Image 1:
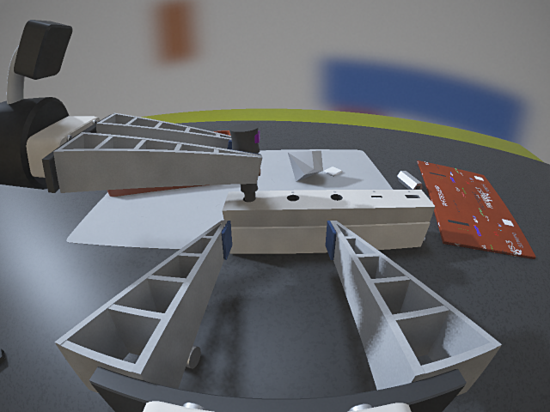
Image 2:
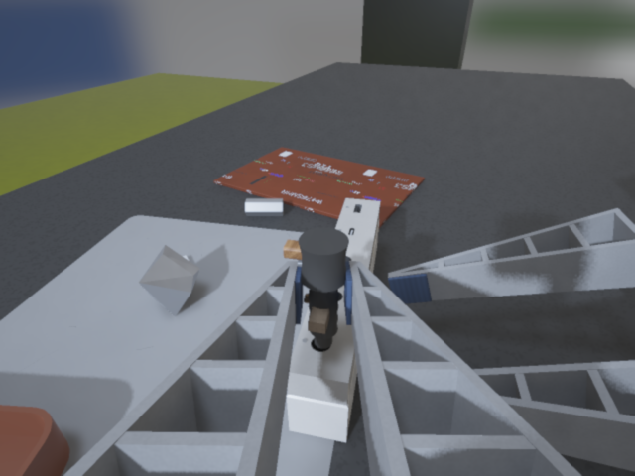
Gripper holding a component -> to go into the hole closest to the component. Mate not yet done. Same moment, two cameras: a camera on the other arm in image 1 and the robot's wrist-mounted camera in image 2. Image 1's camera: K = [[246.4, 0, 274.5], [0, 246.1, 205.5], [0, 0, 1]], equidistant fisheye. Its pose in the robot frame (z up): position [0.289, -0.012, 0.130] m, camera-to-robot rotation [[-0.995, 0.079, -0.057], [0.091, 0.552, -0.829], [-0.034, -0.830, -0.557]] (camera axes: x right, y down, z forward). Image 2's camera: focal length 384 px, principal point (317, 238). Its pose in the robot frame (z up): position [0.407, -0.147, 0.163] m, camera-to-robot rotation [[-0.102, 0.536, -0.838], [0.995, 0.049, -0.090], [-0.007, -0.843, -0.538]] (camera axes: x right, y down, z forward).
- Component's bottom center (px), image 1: (250, 199)
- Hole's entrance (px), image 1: (249, 198)
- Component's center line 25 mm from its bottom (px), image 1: (247, 165)
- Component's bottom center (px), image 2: (323, 341)
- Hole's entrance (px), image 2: (321, 343)
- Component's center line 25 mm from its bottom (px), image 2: (323, 296)
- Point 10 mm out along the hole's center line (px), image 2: (321, 326)
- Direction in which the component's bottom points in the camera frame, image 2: [0.01, 0.84, 0.54]
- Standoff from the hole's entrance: 0.0002 m
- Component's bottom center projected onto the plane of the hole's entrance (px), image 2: (323, 342)
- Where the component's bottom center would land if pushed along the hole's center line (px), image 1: (250, 199)
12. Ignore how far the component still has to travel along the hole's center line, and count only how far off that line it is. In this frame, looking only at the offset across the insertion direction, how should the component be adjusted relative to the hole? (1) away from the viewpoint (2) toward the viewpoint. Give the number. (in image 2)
2
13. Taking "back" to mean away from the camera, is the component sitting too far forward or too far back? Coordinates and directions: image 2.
too far back
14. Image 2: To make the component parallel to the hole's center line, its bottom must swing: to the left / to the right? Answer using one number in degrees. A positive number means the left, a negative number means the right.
0
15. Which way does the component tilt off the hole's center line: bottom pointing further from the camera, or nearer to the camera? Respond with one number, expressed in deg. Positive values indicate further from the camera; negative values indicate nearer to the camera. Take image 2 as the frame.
0
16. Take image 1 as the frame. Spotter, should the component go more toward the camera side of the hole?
No
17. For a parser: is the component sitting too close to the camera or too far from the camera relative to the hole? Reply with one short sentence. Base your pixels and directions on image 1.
It is too close to the camera.
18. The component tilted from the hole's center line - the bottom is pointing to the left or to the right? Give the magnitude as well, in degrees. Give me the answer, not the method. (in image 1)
0°
